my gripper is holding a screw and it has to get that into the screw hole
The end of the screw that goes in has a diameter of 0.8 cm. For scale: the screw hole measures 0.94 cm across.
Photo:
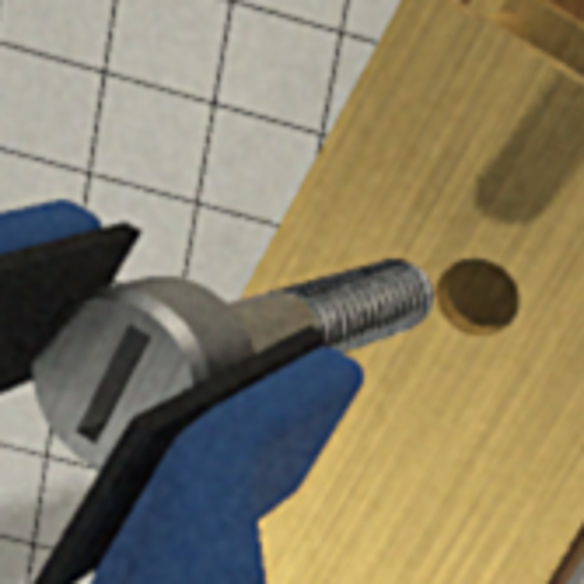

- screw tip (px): [400, 293]
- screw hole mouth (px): [477, 297]
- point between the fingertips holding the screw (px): [188, 346]
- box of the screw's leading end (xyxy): [367, 258, 434, 328]
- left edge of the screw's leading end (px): [367, 293]
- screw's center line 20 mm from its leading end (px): [273, 334]
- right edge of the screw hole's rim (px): [519, 297]
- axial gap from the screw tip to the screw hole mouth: 9 mm
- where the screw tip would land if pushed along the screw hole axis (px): [435, 270]
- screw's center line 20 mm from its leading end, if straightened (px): [306, 356]
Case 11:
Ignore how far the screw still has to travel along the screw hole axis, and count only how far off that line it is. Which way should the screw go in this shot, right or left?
It should go right.
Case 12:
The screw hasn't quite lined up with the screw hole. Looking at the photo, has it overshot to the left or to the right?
It has overshot to the left.
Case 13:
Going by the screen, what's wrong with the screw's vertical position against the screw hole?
It's high
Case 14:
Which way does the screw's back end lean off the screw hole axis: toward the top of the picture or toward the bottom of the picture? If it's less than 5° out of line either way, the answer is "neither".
up
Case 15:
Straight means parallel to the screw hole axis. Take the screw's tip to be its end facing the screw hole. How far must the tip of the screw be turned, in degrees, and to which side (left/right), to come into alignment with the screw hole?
8 degrees, left
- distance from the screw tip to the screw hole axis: 5 mm
